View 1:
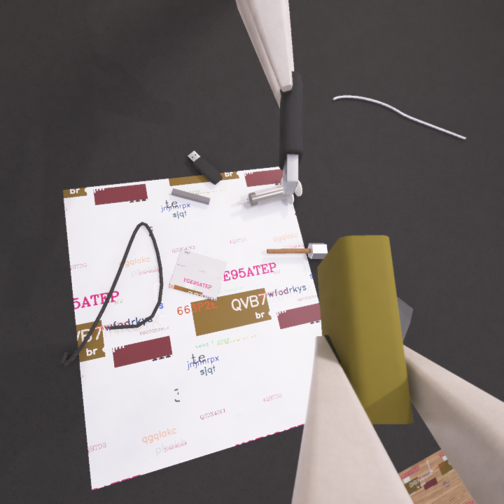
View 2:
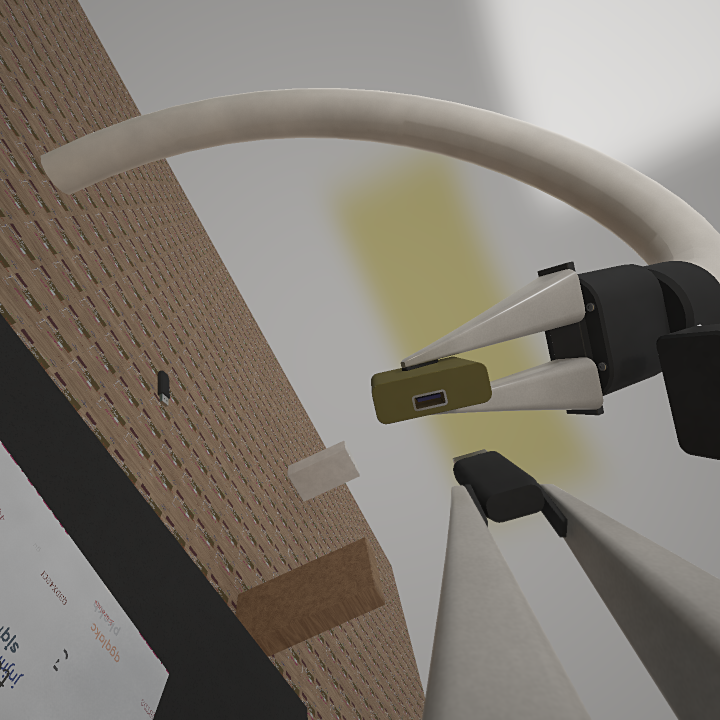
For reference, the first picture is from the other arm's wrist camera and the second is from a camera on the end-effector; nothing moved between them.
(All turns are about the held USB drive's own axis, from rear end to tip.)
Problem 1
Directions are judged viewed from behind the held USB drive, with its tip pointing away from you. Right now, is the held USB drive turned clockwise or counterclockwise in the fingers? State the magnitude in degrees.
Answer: Counterclockwise, 15°
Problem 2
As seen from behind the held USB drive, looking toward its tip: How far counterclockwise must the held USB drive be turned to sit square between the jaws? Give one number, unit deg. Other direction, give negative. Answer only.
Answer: -15
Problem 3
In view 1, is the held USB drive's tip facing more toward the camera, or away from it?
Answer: Toward
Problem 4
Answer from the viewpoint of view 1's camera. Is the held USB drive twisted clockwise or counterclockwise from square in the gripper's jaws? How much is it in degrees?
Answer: Clockwise, 15°
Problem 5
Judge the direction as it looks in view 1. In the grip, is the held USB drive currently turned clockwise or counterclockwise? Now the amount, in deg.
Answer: Clockwise, 15°
